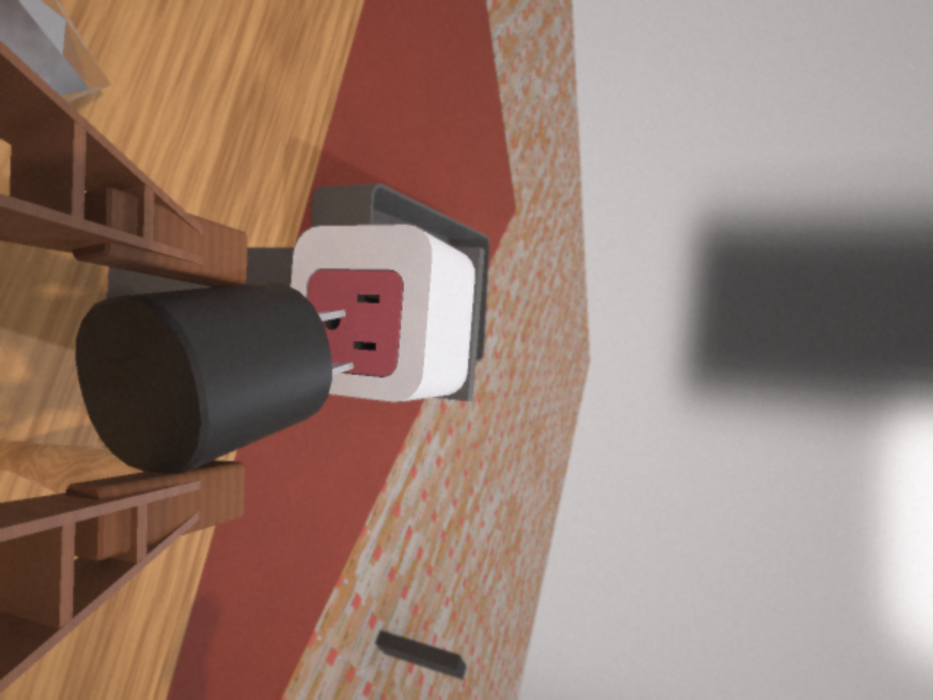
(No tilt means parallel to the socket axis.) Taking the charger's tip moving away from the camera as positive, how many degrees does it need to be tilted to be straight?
4°

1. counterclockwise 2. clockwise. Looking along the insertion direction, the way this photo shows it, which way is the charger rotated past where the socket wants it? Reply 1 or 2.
1

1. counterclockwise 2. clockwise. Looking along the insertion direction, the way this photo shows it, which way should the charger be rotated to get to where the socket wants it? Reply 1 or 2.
2

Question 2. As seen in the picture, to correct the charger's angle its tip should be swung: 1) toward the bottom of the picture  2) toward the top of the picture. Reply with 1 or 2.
1

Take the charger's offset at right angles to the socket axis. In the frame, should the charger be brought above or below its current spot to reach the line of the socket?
Above

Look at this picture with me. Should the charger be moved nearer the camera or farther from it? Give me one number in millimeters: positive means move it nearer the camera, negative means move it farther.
-1.6 mm

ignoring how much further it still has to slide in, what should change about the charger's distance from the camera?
make it farther
